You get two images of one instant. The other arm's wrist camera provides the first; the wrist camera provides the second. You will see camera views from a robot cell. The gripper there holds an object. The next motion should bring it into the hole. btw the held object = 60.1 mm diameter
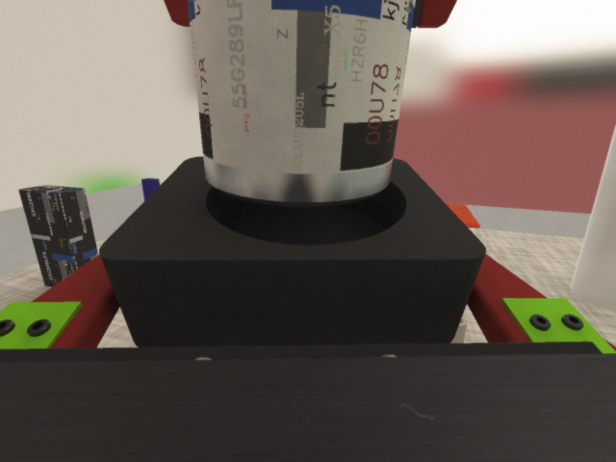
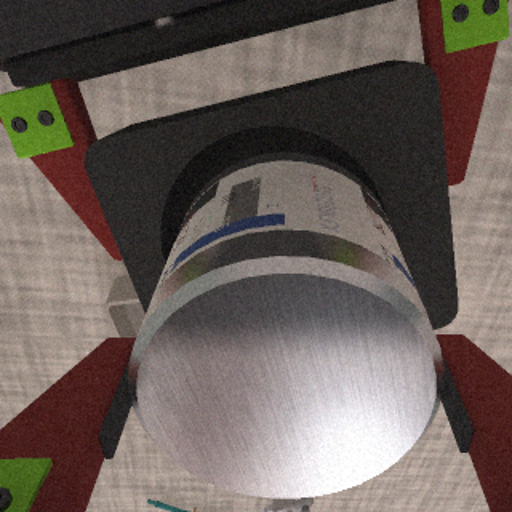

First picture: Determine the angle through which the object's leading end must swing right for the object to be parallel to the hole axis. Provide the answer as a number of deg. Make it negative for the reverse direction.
1
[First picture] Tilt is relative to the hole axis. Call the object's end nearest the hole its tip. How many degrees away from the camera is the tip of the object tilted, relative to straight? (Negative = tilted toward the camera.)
-6°
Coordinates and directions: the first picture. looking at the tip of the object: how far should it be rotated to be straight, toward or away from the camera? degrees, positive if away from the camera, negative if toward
+6°
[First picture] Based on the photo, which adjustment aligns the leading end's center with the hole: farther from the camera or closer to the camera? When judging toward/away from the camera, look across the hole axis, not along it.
closer
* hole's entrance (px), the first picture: [306, 191]
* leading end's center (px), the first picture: [298, 178]
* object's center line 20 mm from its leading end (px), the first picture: [299, 116]
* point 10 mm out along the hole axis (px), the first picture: [307, 163]
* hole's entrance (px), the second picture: [275, 247]
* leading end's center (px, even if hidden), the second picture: [286, 256]
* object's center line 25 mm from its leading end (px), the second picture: [287, 302]
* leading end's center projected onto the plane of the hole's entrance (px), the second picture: [286, 252]
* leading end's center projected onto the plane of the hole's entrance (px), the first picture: [298, 189]
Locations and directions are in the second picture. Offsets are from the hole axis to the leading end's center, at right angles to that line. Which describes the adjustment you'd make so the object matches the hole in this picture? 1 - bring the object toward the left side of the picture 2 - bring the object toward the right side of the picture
1
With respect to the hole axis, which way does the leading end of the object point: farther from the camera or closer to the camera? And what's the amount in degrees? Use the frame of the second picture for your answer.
6 deg closer
